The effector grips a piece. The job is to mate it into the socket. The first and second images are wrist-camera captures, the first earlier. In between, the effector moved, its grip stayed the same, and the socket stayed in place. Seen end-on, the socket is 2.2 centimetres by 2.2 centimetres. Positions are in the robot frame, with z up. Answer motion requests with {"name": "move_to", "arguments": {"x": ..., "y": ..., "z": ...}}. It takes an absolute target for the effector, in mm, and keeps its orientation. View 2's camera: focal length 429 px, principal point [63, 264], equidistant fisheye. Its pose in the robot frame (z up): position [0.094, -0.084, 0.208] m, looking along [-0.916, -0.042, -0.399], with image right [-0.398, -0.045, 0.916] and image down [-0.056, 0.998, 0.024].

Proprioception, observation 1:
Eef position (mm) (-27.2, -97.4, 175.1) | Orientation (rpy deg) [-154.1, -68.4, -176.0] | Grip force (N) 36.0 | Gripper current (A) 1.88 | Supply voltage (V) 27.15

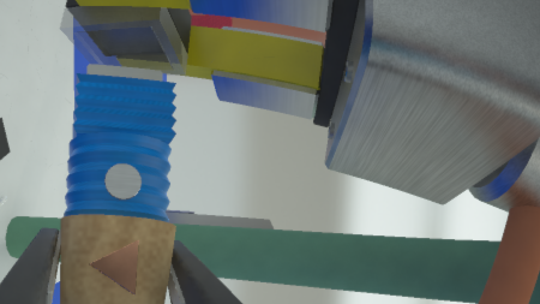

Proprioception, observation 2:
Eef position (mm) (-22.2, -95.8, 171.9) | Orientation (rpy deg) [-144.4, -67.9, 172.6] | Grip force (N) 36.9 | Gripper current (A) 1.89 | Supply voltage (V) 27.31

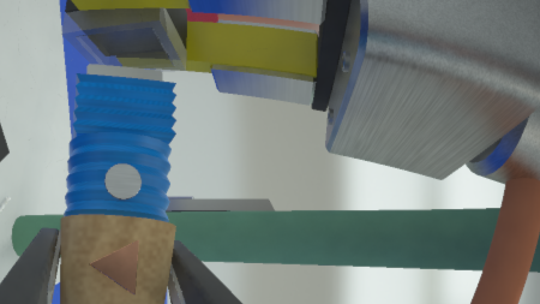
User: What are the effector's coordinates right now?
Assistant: (-22.2, -95.8, 171.9)

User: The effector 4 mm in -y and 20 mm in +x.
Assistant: {"name": "move_to", "arguments": {"x": -2.2, "y": -99.8, "z": 171.9}}

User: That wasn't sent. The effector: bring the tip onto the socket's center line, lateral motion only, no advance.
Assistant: {"name": "move_to", "arguments": {"x": -24.4, "y": -95.8, "z": 172.1}}
